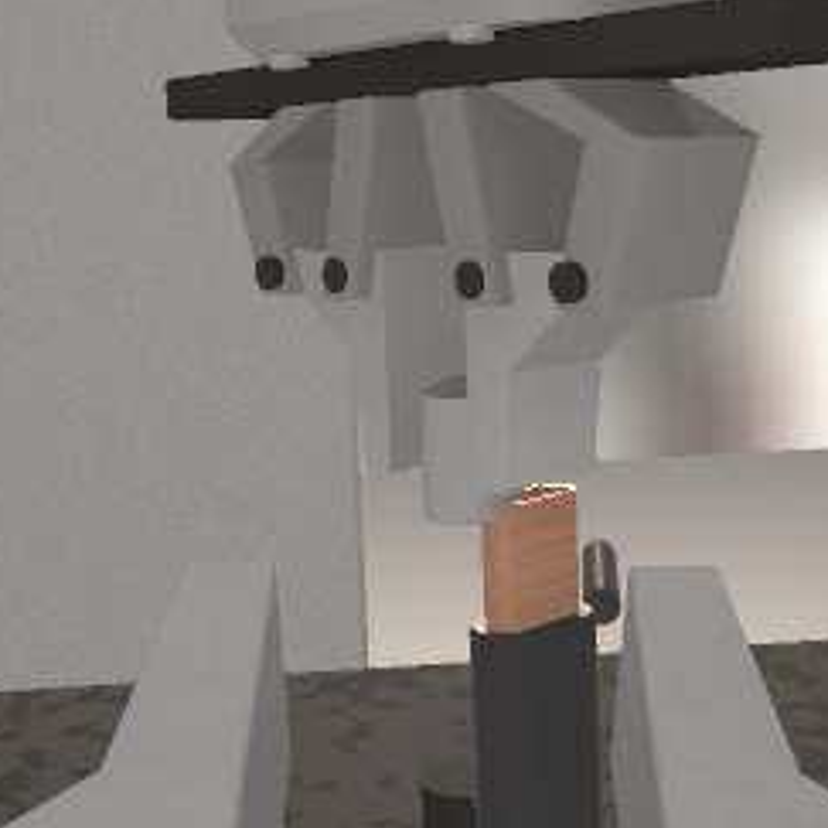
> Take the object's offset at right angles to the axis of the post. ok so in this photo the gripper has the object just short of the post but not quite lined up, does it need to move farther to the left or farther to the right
farther to the right

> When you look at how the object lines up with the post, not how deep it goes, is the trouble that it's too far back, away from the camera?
No
